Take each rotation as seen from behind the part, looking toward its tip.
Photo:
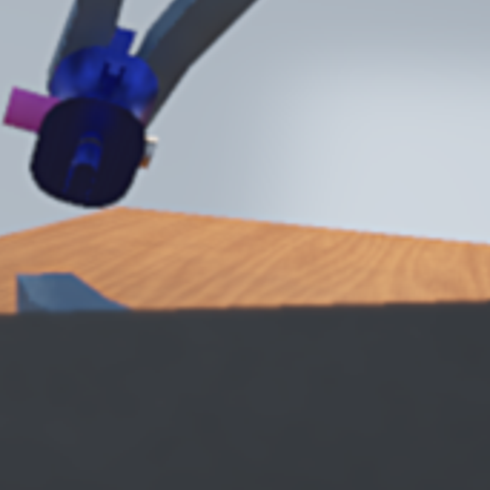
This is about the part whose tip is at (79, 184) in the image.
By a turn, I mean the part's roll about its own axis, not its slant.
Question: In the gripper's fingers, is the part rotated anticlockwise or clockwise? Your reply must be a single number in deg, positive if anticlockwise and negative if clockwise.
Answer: -11
